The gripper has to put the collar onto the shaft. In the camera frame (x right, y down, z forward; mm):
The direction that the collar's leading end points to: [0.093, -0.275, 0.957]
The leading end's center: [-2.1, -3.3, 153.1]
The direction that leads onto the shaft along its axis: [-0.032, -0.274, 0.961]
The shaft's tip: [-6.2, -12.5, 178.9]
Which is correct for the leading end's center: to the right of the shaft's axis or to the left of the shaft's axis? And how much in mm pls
3 mm right
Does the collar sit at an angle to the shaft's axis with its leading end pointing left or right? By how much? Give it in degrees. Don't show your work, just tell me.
7 degrees right
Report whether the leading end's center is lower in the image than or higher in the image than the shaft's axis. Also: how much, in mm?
2 mm lower
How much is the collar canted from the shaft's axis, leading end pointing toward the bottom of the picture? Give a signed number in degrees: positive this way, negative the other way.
0
